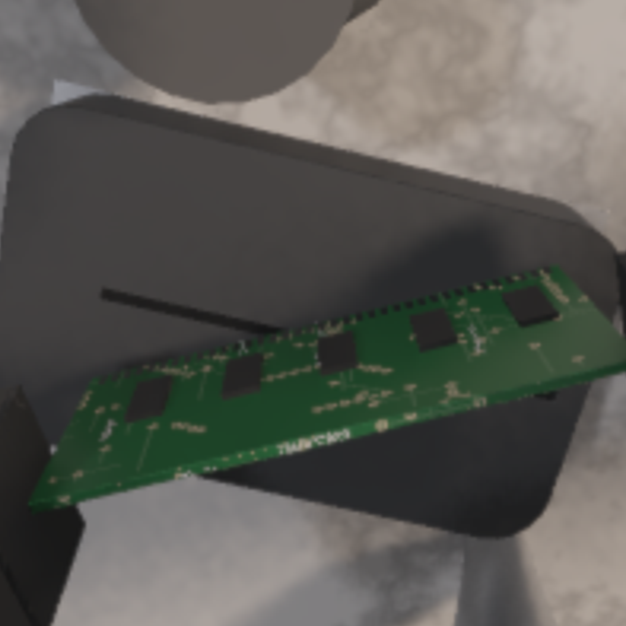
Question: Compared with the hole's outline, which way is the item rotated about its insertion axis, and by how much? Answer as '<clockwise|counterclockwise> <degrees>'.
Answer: counterclockwise 27
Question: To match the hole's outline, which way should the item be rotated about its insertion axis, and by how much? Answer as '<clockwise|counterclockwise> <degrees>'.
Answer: clockwise 27
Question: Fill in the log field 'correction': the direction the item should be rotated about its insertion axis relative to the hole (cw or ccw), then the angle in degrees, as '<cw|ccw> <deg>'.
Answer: cw 27
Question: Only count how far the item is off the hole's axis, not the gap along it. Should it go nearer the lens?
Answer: No
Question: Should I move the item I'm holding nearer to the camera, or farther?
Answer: I should move it farther.
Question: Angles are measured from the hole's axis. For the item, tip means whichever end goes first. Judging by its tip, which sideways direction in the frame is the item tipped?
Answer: Left
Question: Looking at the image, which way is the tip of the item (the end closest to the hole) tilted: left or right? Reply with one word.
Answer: left
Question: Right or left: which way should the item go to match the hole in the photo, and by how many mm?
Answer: Right, 2 mm
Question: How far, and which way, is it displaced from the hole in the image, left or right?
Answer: 2 mm left
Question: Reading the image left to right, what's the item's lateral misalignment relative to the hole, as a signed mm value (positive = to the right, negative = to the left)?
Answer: -2 mm
